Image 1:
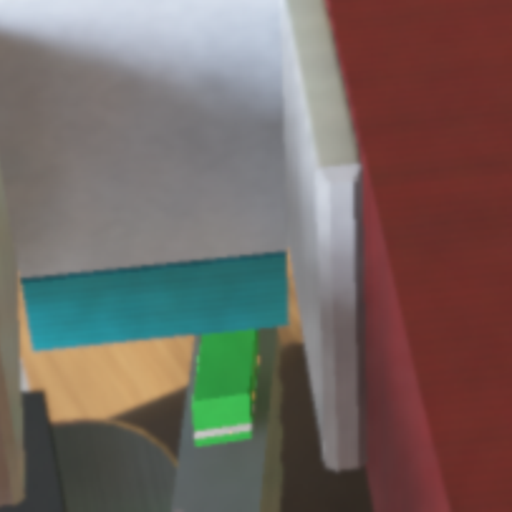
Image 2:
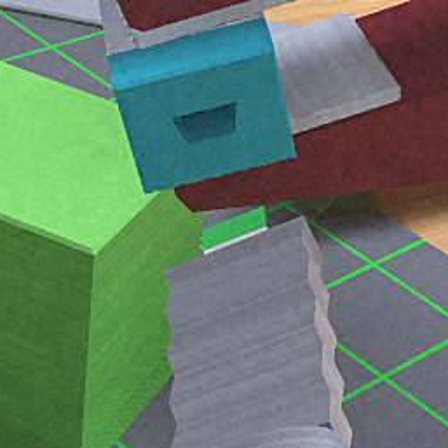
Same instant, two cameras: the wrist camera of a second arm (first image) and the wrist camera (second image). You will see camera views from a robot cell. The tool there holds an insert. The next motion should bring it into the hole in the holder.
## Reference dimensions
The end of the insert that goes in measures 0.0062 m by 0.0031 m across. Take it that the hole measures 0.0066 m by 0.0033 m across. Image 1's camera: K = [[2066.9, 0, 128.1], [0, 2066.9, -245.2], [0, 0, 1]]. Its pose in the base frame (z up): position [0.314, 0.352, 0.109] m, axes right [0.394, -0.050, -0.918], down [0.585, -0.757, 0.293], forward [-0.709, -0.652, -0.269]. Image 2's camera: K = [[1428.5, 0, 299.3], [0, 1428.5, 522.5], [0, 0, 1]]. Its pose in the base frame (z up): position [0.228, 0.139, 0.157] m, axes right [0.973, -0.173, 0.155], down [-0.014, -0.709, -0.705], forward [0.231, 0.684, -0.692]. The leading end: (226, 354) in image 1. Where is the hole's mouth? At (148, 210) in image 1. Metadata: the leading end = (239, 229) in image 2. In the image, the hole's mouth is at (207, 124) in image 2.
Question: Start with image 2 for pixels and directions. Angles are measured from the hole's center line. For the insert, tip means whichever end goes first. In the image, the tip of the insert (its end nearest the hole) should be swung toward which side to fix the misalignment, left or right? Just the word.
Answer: left

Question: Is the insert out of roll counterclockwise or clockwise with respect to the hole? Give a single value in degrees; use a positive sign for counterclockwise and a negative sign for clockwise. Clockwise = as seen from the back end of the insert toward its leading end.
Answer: 13

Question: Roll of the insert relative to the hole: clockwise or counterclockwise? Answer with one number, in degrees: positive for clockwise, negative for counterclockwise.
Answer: -13

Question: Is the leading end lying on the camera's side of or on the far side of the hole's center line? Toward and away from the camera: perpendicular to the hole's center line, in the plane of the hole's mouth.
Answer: Far side

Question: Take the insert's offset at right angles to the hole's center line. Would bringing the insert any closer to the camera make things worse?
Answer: No
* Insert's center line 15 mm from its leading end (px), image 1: (232, 475)
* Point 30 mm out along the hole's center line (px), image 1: (177, 507)
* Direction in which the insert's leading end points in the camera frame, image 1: [-0.06, -0.70, -0.71]
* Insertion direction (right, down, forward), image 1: [-0.07, -0.75, -0.66]
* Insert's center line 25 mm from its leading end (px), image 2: (258, 412)
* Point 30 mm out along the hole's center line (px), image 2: (252, 316)
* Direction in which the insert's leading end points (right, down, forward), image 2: [-0.09, -0.74, 0.67]
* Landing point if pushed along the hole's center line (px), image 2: (220, 153)
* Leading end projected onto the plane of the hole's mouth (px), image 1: (216, 213)
